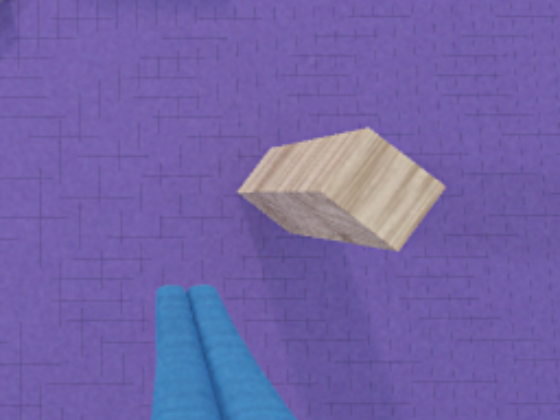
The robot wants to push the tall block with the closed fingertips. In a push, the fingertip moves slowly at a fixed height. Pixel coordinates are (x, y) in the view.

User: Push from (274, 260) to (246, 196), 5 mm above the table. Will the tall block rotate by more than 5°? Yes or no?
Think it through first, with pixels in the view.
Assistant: In the view, it goes mostly up.
The center of mass is at (322, 189). Projected to the push's height, it's at (283, 190).
The push's line passes left of the center of mass.
Pushing up, left of the center of mass, turns it clockwise.
Answer: Yes
